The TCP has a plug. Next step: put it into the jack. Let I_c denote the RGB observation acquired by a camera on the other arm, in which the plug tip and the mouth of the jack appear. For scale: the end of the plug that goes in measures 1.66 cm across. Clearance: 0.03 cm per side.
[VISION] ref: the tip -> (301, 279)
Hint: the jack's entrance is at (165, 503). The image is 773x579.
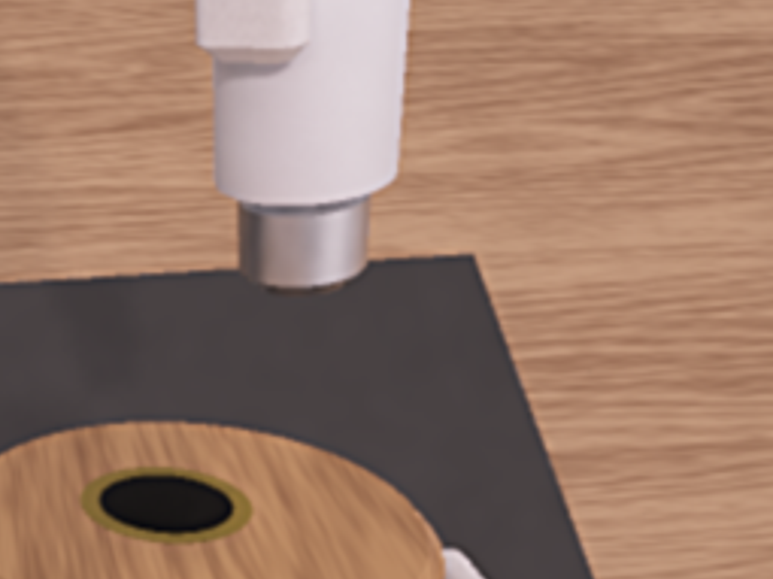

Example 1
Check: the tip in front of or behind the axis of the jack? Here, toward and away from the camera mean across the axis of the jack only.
behind
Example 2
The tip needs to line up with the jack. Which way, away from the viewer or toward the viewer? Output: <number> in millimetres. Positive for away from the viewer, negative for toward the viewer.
-25
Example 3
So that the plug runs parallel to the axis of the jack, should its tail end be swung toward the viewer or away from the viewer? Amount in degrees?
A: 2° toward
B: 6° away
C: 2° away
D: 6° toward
B
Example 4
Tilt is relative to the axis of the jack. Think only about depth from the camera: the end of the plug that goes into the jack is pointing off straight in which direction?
Away from the camera
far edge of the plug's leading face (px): (301, 263)
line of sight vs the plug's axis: 68°
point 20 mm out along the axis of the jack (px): (180, 353)
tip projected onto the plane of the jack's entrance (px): (278, 435)
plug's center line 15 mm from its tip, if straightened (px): (317, 163)
